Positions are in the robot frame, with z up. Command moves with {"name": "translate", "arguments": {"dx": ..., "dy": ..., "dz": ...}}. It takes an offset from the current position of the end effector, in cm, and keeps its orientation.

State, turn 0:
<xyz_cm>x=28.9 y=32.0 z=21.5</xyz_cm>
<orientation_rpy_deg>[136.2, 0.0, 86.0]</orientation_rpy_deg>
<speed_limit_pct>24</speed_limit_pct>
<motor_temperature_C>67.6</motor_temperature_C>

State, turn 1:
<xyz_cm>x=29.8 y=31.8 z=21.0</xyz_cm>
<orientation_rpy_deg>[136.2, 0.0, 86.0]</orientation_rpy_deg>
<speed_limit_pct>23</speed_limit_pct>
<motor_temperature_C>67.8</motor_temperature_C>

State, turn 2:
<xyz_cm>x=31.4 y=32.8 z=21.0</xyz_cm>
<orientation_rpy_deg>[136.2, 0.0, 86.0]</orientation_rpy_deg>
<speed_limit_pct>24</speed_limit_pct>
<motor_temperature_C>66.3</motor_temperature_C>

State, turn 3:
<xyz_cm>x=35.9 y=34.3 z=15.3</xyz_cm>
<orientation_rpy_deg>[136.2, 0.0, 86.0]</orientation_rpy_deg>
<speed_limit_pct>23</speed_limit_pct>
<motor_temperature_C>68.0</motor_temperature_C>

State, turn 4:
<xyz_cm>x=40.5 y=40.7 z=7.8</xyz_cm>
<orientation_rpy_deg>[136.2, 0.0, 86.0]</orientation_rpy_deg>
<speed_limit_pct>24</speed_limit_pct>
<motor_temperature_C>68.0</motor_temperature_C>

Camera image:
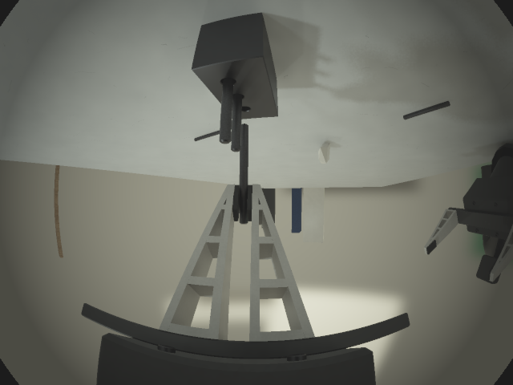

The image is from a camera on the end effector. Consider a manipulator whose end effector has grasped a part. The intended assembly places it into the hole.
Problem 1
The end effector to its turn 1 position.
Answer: {"name": "translate", "arguments": {"dx": -10.7, "dy": -8.9, "dz": 13.2}}
